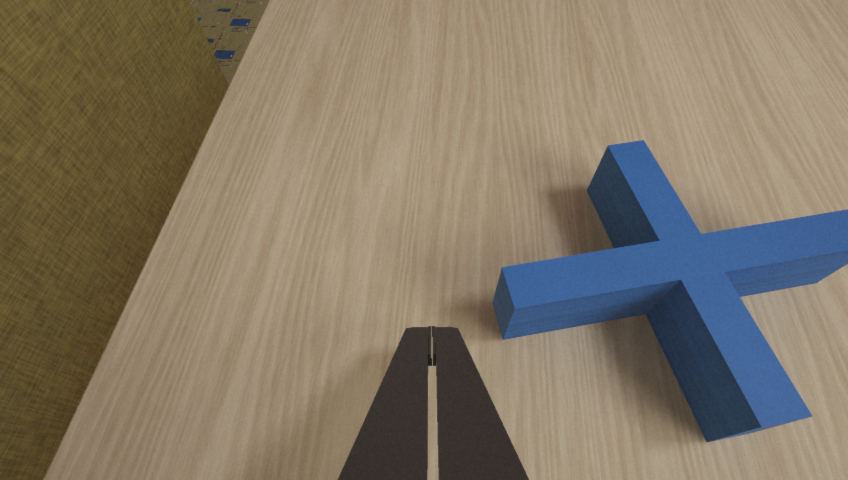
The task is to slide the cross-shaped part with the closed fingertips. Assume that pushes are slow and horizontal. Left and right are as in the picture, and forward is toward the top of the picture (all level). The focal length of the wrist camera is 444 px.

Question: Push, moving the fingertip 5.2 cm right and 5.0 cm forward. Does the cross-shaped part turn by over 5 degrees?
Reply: Yes

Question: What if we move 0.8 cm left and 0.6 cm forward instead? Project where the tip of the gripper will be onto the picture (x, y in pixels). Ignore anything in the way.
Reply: (407, 312)

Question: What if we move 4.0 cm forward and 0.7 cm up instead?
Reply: (430, 213)

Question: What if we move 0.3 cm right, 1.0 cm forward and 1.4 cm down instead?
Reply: (439, 318)

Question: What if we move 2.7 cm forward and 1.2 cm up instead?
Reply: (430, 237)
